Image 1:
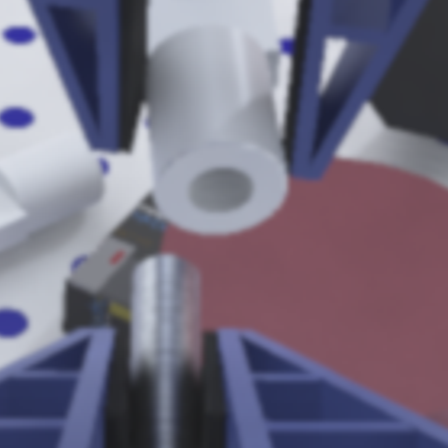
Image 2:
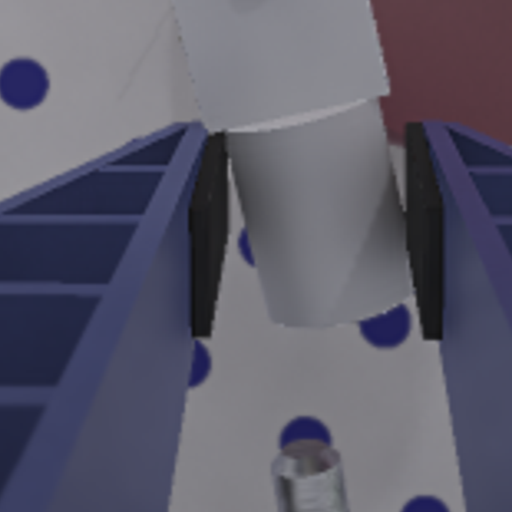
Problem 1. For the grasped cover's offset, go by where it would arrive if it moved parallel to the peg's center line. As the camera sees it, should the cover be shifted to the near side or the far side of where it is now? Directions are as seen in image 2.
the near side

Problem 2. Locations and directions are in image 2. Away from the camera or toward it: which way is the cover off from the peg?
away

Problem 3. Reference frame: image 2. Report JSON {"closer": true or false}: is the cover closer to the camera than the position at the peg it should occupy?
{"closer": false}

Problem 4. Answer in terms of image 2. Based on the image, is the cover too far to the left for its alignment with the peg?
No

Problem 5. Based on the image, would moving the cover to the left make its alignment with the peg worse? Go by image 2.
No

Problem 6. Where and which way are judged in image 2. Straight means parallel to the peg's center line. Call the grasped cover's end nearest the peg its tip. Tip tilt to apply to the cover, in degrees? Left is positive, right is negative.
+4.2°

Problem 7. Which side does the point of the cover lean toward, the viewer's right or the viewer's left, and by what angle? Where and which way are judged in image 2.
The viewer's right, 4.2°

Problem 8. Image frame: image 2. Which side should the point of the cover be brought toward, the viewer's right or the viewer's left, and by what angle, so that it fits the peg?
The viewer's left, 4.2°
